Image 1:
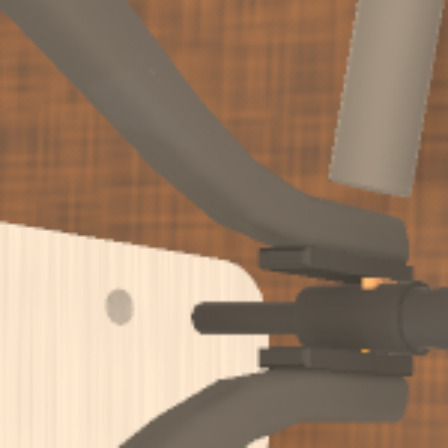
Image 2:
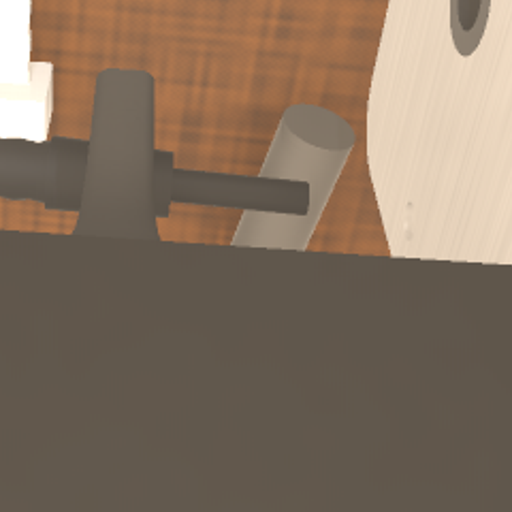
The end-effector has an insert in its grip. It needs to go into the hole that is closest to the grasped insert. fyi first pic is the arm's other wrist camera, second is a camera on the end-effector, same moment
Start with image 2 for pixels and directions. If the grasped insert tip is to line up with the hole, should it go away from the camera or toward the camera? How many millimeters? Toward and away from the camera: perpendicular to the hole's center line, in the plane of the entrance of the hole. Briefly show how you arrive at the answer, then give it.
Image 2: tip at (306, 198), hole at (409, 221)
Image 1: tip at (202, 318), hole at (119, 306)
Let g be the gap along the axis, d the offset away from image 2's camera, and s the offset downward in image 2
s ≈ -1.5 mm
In image 2 it looks 10.6 mm out along the axis: 0.96 g + 0.27 d = 10.6
In image 1 it looks 1.5 mm across the axis (down is positive): -0.56 d - 0.83 s = 1.5
Solving: g = 11.2 mm, d = -0.5 mm
Answer: Away, 0.5 mm
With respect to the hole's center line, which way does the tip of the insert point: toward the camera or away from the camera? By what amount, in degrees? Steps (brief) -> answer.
If it were straight, the insert would be seen about 80° from end-on
It's seen about 81° from end-on
Its back end leans 81 - 80 = 1° away from the camera, so its tip points toward the camera
Answer: Toward, 1°
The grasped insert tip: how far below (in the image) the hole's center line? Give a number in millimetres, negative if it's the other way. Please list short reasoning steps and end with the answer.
Tip at (306, 198), hole at (409, 221)
Gap along the axis ≈ 11.1 mm
Pushed straight in, it lands at (410, 207)
Its miss has a component of 14.2 px up in the image
Scale that way ≈ 9.37 px/mm
Offset = 14.2 / 9.37 = 1.5 mm
Answer: -1.5
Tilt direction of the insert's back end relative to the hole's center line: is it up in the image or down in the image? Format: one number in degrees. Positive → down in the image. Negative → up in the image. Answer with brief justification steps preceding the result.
Tip at (306, 198)
30 mm back along its center line: (33, 170)
If it were straight, that would be at (32, 176)
The difference has a component of 5.9 px up in the image
At about 9.13 px/mm, that's 5.9 / 9.13 = 0.6 mm
Its back end leans asin(0.6 / 30) = 1° that way, so its tip points down in the image
Answer: -1
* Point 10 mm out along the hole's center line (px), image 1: (190, 305)
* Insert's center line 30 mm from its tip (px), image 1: (433, 318)
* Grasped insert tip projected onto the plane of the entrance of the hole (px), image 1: (124, 319)
